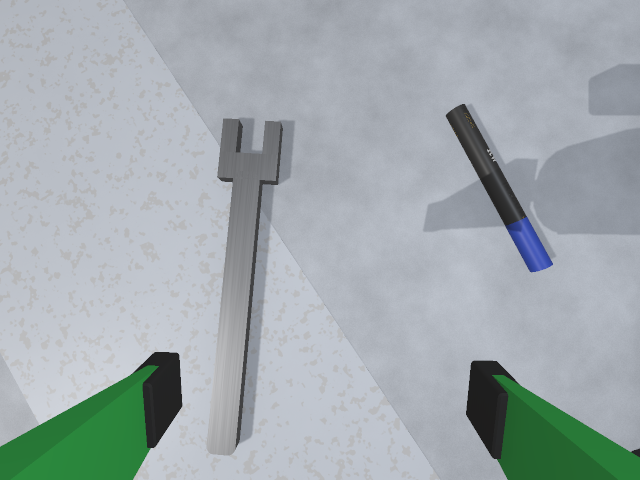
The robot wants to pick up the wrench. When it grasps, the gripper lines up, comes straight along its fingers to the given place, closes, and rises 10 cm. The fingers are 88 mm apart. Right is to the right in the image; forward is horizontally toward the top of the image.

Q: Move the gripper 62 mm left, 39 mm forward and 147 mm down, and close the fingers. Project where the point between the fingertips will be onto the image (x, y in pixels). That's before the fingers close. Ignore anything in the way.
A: (245, 266)

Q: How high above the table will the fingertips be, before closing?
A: 8 mm

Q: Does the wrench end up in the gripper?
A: Yes
